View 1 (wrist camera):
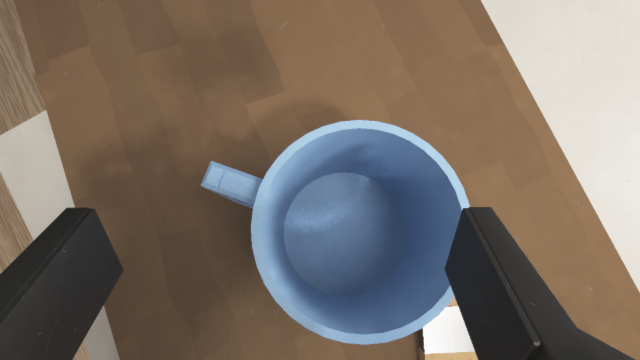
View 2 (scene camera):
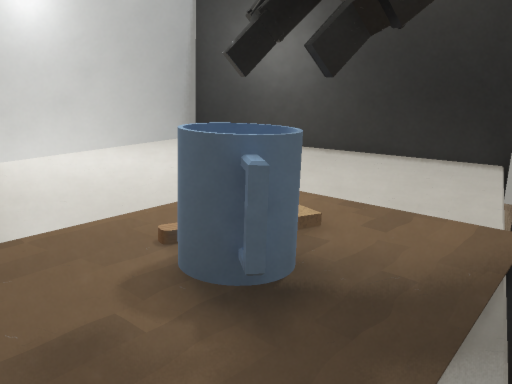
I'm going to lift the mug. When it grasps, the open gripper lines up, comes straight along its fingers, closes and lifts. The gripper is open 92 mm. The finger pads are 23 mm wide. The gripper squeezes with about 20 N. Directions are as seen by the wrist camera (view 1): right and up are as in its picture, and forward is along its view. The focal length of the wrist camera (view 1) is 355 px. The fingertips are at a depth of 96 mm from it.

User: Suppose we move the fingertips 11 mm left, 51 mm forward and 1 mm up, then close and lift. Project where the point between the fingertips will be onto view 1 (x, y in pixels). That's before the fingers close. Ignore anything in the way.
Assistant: (268, 216)

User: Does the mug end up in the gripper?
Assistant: Yes.

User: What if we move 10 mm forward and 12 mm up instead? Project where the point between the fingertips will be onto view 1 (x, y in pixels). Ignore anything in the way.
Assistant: (285, 196)

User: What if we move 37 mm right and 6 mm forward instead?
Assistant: (414, 236)

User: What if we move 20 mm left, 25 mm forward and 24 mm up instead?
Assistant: (230, 157)
